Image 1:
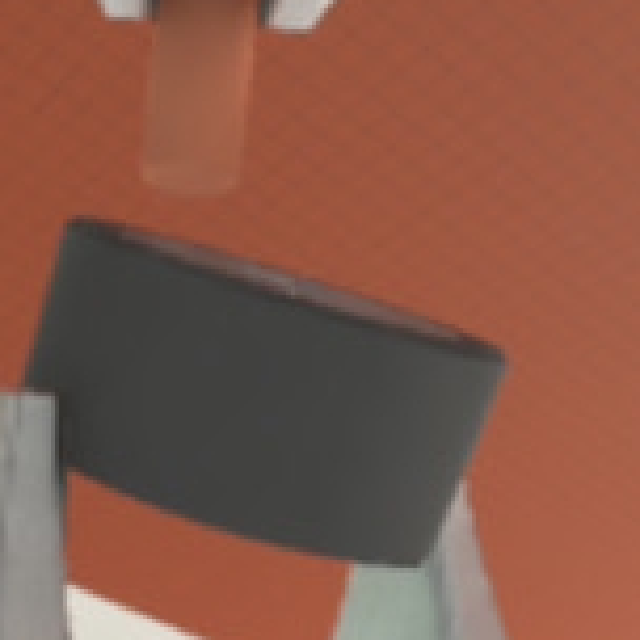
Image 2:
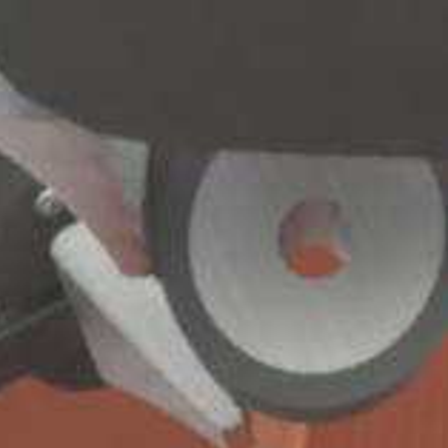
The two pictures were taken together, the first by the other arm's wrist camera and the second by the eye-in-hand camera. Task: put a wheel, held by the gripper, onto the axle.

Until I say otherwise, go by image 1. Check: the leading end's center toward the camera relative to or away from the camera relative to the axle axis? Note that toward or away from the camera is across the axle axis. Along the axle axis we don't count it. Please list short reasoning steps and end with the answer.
Image 1: leading end at [287, 281], axle at [188, 186]
Image 2: leading end at [313, 280], axle at [280, 377]
Let g be the gap along the axis, d the offset away from image 1's camera, and s the offset to the right in image 1
s ≈ 10.4 mm
In image 1 it looks 7.7 mm out along the axis: 0.97 g + 0.23 d - 0.01 s = 7.7
In image 2 it looks 14.4 mm out along the axis: 0.46 g - 0.7 d + 0.54 s = 14.4
Solving: g = 9.5 mm, d = -6.3 mm
Answer: toward
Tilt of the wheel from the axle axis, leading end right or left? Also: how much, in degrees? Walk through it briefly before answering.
Leading end at [287, 281]
10 mm back along its center line: [253, 382]
If it were straight, that would be at [276, 387]
The difference has a component of 22.6 px left
At about 10.44 px/mm, that's 22.6 / 10.44 = 2.2 mm
Its rear end leans asin(2.2 / 10) = 13° that way, so its leading end points right
Answer: right, 13 deg
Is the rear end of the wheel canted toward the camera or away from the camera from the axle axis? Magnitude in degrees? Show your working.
If it were straight, the wheel would be seen about 80° from end-on
It's seen about 93° from end-on
Its rear end leans 93 - 80 = 13° away from the camera, so its leading end points toward the camera
Answer: away, 13 deg
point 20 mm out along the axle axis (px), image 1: [169, 389]
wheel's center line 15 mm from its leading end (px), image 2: [315, 250]
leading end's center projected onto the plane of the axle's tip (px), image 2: [310, 314]
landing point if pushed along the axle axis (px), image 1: [298, 178]
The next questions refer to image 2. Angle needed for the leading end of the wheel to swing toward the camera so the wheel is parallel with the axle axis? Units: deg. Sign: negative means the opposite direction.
18
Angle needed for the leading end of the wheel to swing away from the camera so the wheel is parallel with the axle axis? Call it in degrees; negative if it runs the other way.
-18
